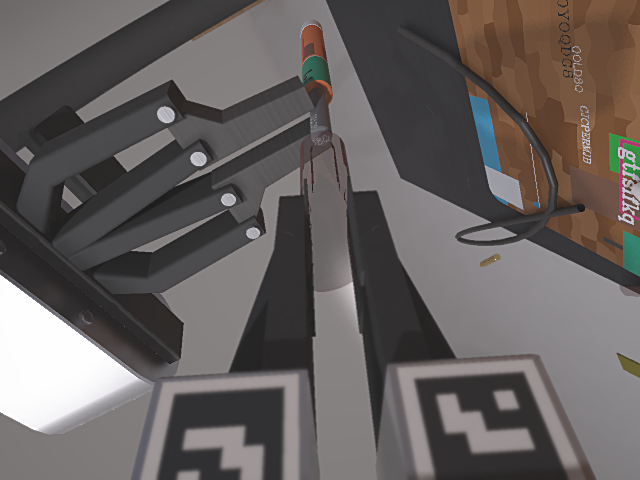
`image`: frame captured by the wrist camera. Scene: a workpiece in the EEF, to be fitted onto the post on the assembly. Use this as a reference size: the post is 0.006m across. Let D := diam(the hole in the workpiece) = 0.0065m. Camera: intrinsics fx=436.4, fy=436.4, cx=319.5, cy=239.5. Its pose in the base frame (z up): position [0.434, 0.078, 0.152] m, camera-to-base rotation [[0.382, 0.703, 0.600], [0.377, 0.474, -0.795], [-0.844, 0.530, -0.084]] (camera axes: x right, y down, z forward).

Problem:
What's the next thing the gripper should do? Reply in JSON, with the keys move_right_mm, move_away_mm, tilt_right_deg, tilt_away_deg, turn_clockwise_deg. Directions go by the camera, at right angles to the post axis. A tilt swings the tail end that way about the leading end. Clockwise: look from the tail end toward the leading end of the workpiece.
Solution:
{"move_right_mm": 0.1, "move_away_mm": 0.0, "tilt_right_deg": 0, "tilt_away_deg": 0, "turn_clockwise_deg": 0}
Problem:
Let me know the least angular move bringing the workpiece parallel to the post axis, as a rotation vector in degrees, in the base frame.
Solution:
[0, 0, 0]
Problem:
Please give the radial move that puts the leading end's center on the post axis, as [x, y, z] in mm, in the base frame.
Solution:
[0.1, 0.0, -0.1]
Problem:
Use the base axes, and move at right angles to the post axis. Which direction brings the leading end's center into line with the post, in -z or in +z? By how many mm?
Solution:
0 mm
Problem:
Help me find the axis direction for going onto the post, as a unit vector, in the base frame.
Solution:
[0.00, -0.93, -0.37]
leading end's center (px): [322, 151]
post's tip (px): [321, 136]
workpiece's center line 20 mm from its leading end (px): [326, 193]
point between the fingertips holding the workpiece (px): [328, 209]
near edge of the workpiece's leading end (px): [320, 129]
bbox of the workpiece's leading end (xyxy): [299, 129, 345, 170]
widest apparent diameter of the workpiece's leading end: 46 px
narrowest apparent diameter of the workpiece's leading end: 41 px
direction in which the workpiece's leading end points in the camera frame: [-0.04, -0.64, 0.77]
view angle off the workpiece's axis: 28°
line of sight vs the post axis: 26°
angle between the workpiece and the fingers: 4°
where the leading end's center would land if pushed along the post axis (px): [321, 136]
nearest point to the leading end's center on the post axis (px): [323, 151]
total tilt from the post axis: 0°
